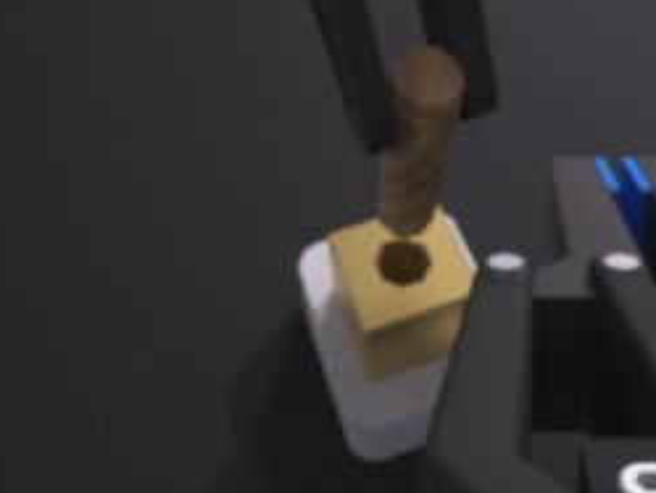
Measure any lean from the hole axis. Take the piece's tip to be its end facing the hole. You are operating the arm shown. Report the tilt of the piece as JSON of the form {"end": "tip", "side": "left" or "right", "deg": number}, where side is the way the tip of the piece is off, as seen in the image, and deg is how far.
{"end": "tip", "side": "left", "deg": 4.5}
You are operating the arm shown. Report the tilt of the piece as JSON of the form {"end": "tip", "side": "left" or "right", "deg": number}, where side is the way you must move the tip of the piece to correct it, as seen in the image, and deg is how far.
{"end": "tip", "side": "right", "deg": 4.5}
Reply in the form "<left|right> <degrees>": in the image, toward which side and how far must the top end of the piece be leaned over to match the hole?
left 4.5
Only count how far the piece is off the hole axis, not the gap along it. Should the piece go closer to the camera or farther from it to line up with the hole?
Farther
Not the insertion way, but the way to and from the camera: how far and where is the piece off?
1.4 mm too close to the camera
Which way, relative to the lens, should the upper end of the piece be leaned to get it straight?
Away from the lens
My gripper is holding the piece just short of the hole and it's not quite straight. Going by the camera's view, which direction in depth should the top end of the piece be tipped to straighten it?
Away from the camera
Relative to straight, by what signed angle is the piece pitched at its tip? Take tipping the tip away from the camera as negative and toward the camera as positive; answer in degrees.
-10.4°
